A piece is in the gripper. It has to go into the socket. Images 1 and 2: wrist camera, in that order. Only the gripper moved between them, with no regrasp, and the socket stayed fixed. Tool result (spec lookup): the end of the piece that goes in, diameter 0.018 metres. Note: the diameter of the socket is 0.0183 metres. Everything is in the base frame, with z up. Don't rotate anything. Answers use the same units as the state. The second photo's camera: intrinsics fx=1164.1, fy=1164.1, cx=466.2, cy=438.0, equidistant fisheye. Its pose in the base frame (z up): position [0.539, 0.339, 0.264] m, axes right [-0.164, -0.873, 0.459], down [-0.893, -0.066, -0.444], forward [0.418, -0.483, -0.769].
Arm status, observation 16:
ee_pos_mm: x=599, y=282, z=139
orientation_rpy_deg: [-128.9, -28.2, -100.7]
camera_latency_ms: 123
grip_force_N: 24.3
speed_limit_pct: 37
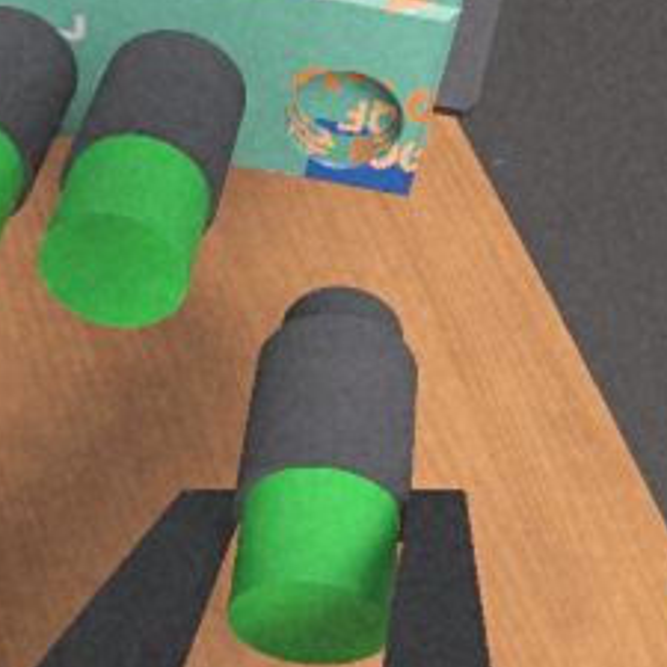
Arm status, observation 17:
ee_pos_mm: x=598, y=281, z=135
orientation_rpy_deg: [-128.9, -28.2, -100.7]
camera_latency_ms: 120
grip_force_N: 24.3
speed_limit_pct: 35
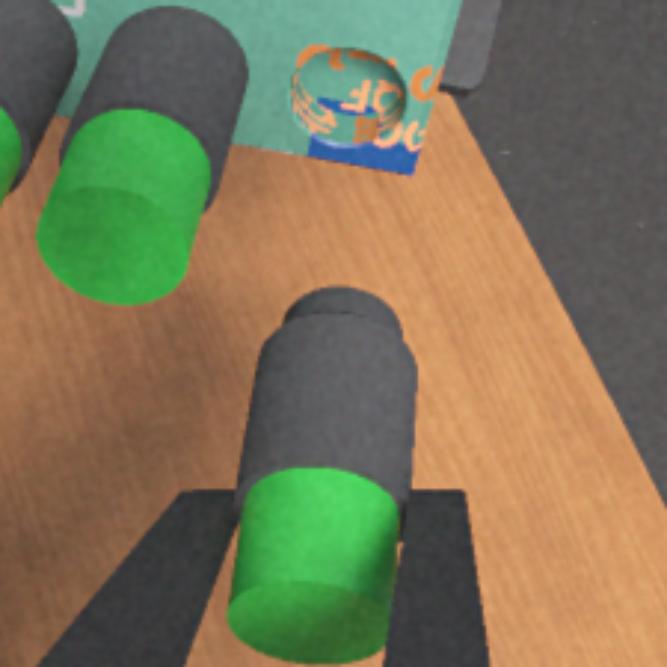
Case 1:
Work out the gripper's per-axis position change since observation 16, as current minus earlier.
x=-1, y=-1, z=-4

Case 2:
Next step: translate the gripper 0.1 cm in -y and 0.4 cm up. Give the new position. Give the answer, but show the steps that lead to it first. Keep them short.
Now at x=598, y=281, z=135
Move by x=0, y=-1, z=4
x: 598 + 0 = 598
y: 281 - 1 = 280
z: 135 + 4 = 139
Answer: x=598, y=280, z=139
